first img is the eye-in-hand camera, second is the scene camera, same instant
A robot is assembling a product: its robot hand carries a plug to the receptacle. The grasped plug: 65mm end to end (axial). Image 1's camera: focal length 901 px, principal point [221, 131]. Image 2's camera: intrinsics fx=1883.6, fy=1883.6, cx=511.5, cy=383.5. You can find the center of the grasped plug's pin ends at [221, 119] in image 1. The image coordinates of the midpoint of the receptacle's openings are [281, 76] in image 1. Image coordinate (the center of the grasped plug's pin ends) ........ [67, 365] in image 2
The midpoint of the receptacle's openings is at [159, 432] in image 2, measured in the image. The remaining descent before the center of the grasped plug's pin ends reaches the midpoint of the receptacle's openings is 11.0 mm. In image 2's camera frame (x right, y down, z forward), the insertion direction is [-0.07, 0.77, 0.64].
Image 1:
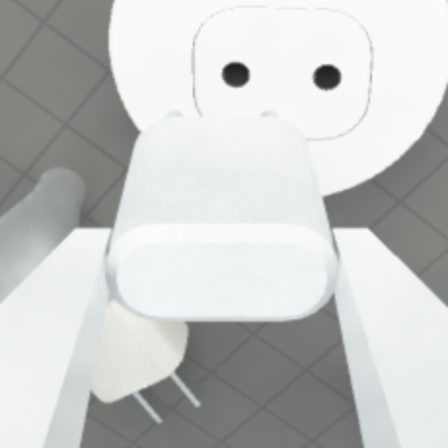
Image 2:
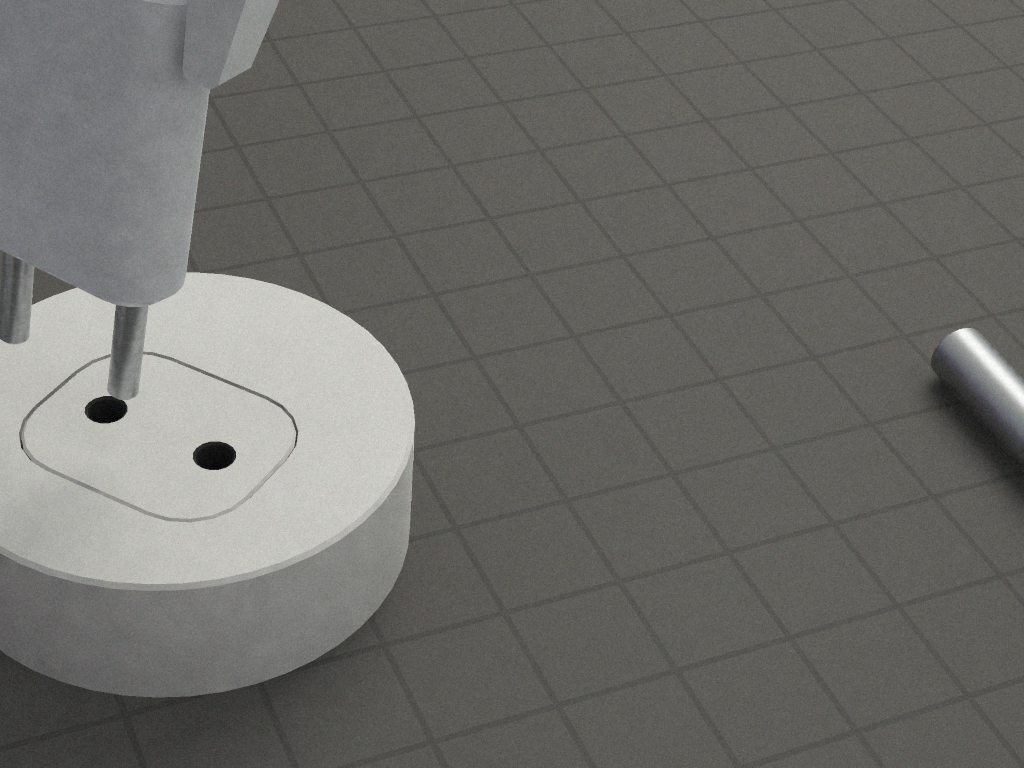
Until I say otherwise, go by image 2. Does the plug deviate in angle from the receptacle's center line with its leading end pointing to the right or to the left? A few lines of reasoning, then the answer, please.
Leading end at [67, 365]
50 mm back along its center line: [95, 46]
If it were straight, that would be at [35, 53]
The difference has a component of 60.5 px to the right
At about 8.19 px/mm, that's 60.5 / 8.19 = 7.4 mm
Its rear end leans asin(7.4 / 50) = 9° that way, so its leading end points to the left
Answer: left

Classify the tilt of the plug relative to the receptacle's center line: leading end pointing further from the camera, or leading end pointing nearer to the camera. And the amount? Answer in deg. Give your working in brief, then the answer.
If it were straight, the plug would be seen about 51° from end-on
It's seen about 54° from end-on
Its rear end leans 54 - 51 = 3° further from the camera, so its leading end points nearer to the camera
Answer: 3° nearer

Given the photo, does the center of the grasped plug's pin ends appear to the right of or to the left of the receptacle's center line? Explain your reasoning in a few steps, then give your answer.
Leading end at [67, 365], receptacle at [159, 432]
Gap along the axis ≈ 11.0 mm
Pushed straight in, it lands at [73, 423]
Its miss has a component of 85.1 px to the left
Scale that way ≈ 7.06 px/mm
Offset = 85.1 / 7.06 = 12.1 mm
Answer: left

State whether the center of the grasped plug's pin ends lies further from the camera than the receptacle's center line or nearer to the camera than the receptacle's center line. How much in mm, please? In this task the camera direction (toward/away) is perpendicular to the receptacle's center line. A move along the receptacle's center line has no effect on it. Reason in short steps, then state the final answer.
Image 2: leading end at [67, 365], receptacle at [159, 432]
Image 1: leading end at [221, 119], receptacle at [281, 76]
Let g be the gap along the axis, d the offset away from image 2's camera, and s the offset to the right in image 2
s ≈ -12.1 mm
In image 2 it looks 10.4 mm out along the axis: 0.75 g + 0.66 d + 0.02 s = 10.4
In image 1 it looks 9.5 mm out along the axis: 0.4 g - 0.68 d - 0.61 s = 9.5
Solving: g = 11.2 mm, d = 3.4 mm
Answer: 3.4 mm further

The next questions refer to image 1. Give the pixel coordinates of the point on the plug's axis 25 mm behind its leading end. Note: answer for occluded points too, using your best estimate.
[221, 166]

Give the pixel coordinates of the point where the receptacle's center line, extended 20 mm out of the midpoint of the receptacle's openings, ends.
[278, 118]

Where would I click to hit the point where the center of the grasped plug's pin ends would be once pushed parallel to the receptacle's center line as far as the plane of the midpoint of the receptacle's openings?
[226, 96]
